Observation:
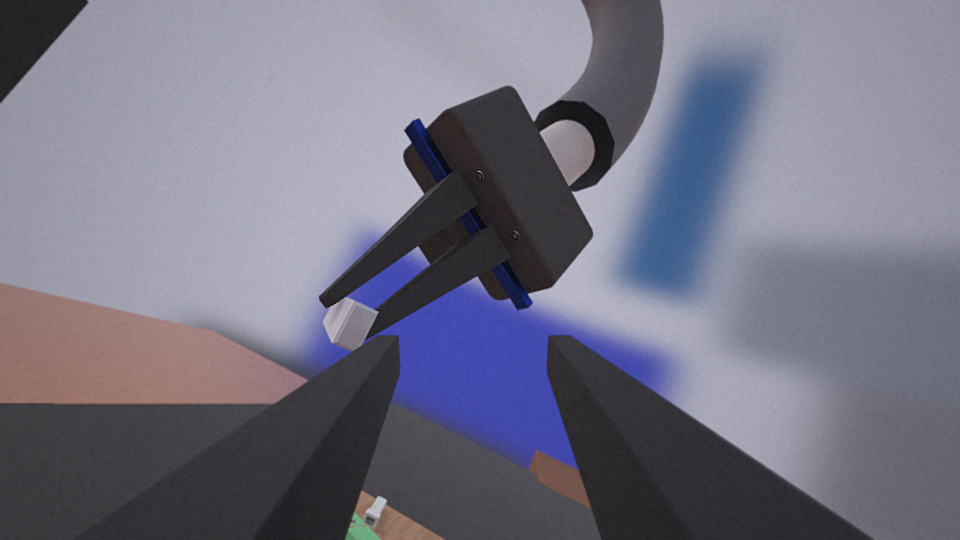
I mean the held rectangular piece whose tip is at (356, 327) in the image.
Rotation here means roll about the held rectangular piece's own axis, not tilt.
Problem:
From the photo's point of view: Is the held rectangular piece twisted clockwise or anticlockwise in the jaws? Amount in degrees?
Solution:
28° anticlockwise
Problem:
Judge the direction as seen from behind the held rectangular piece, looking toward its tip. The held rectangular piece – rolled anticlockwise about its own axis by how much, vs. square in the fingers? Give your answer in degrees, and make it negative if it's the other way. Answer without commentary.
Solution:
-28
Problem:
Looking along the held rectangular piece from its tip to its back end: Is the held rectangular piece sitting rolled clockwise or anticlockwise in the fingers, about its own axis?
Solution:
anticlockwise
